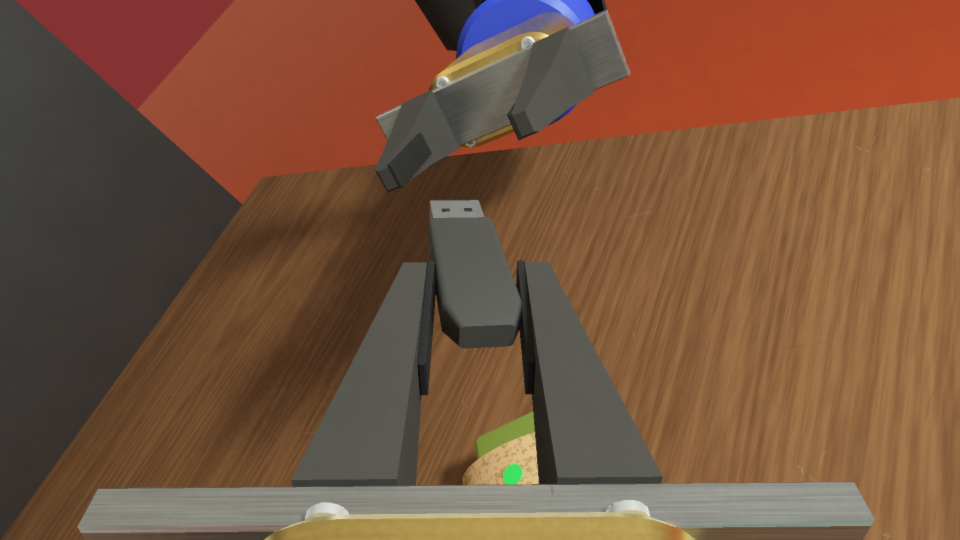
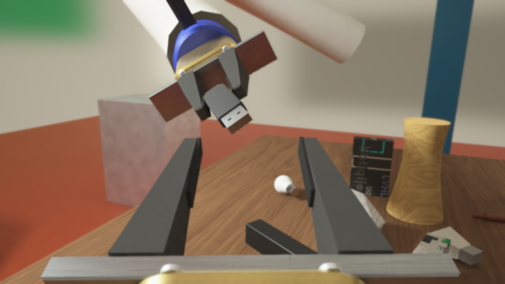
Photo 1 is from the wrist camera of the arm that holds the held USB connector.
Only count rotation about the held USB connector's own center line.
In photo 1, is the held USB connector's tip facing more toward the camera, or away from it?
away
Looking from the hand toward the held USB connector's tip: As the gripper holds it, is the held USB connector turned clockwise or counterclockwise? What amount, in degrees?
clockwise, 3°
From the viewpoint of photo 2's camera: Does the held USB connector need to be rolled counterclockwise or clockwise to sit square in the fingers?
clockwise
